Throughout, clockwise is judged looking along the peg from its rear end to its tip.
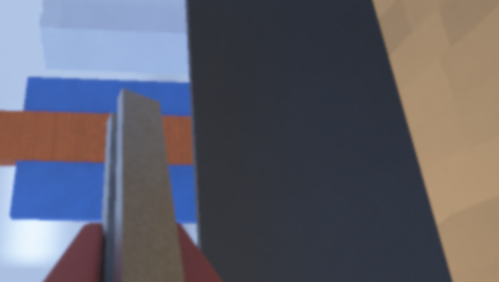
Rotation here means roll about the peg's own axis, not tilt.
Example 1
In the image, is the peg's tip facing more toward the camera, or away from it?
away
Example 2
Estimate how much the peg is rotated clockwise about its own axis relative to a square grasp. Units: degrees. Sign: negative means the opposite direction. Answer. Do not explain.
23
